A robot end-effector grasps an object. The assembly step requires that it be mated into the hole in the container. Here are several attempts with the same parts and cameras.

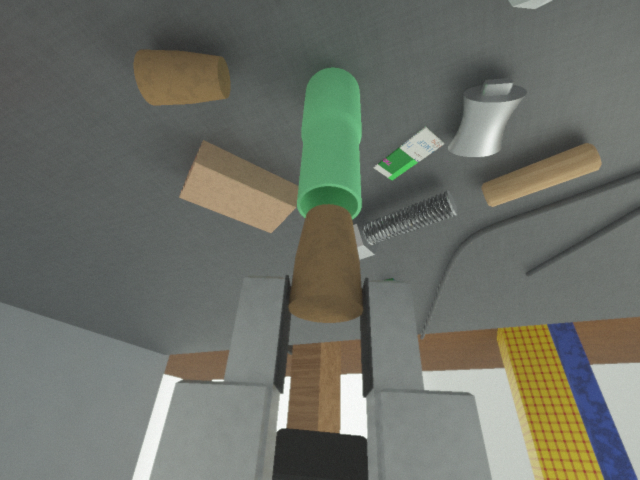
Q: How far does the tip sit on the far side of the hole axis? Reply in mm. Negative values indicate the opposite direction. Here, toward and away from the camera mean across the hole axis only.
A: 0.0
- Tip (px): (328, 219)
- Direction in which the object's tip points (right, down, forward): [0.04, -0.83, 0.56]
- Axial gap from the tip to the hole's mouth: 6.9 mm

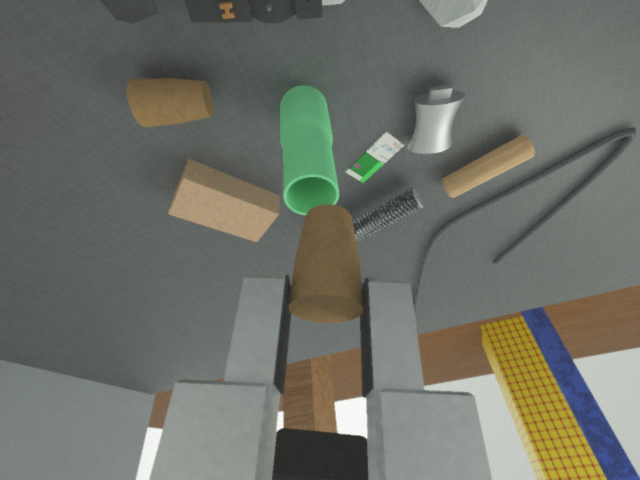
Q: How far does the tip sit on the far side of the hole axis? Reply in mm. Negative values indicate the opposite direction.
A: -10.9
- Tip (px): (328, 219)
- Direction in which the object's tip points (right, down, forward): [0.04, -0.83, 0.56]
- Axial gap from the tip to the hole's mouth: 26.0 mm

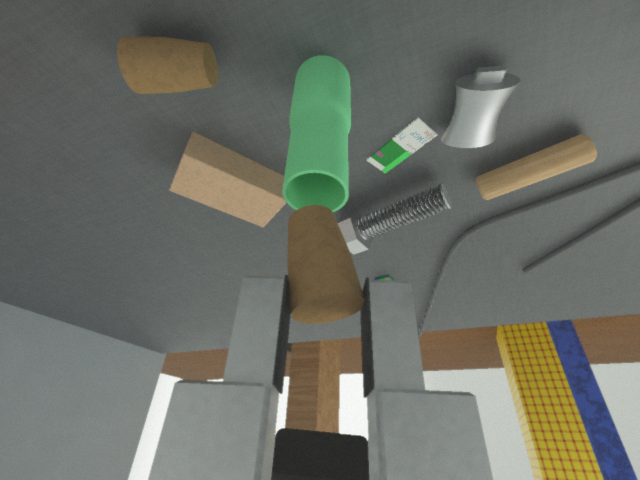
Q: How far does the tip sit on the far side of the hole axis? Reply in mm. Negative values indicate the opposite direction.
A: +5.5
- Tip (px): (311, 220)
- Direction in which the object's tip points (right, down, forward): [-0.17, -0.82, 0.55]
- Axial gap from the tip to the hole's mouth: 9.2 mm

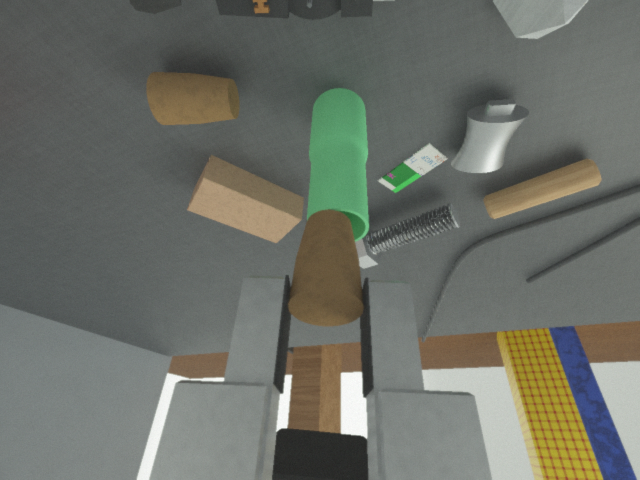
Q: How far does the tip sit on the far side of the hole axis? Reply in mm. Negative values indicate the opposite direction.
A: -4.6
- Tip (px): (328, 226)
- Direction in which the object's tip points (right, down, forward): [0.04, -0.74, 0.67]
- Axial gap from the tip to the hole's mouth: 2.4 mm

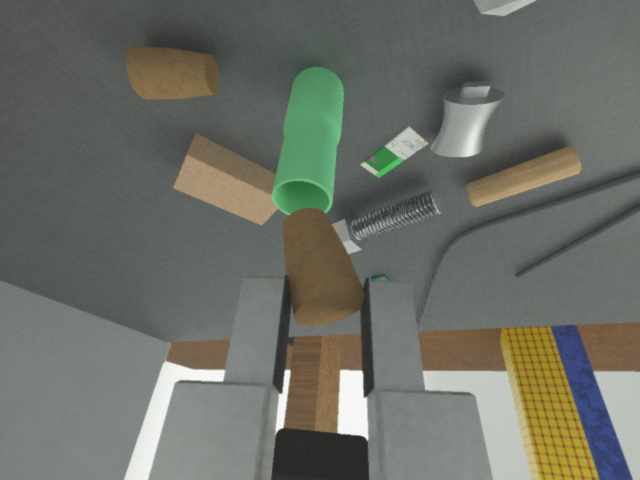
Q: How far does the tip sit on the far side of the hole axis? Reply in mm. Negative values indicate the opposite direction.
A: -3.2
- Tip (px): (305, 223)
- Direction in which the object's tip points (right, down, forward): [-0.25, -0.77, 0.58]
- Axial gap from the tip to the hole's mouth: 14.9 mm

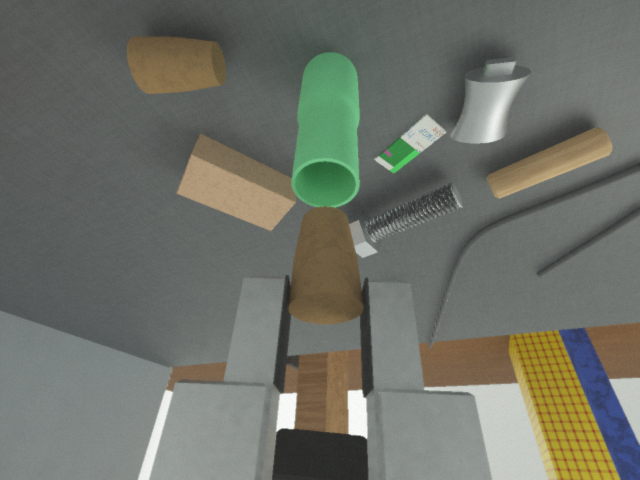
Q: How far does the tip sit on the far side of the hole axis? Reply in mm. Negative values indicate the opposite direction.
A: +11.9
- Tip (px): (325, 221)
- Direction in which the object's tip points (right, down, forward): [0.00, -0.80, 0.60]
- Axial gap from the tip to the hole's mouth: 9.2 mm

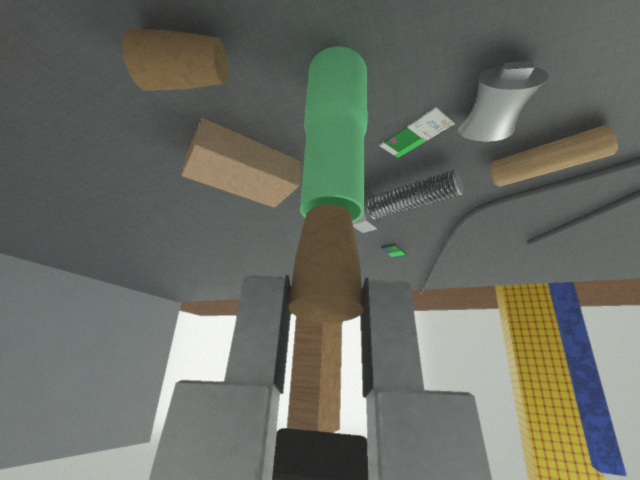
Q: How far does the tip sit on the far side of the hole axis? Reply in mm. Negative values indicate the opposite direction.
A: -2.8
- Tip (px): (328, 219)
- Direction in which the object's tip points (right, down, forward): [0.04, -0.83, 0.56]
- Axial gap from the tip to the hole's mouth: 5.1 mm

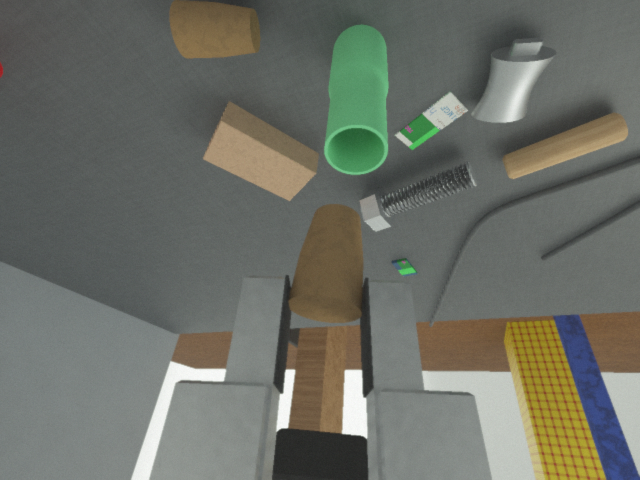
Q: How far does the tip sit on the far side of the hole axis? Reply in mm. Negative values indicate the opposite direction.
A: +9.7
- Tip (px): (337, 218)
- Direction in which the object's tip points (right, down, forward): [0.14, -0.84, 0.53]
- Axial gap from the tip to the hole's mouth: 29.4 mm
